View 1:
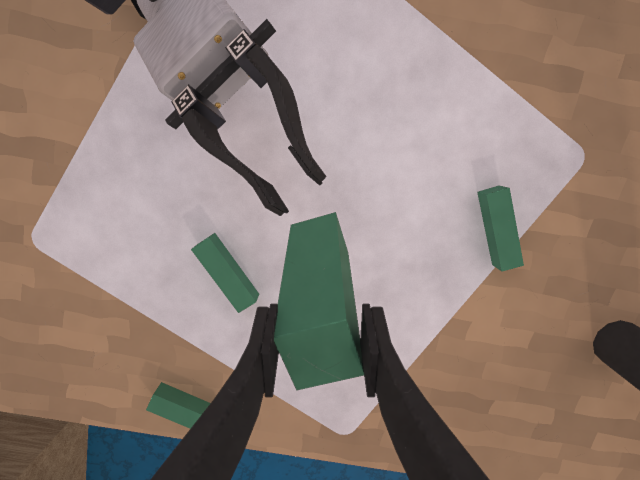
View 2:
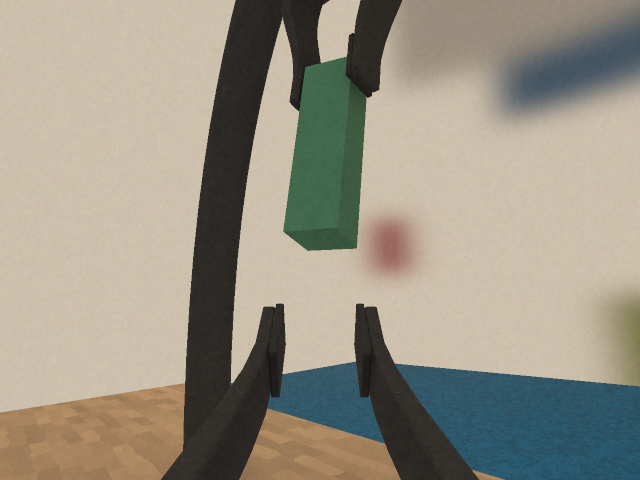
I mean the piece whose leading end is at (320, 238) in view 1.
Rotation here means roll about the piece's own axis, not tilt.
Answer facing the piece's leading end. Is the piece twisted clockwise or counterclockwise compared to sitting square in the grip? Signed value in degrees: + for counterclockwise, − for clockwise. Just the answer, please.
-17
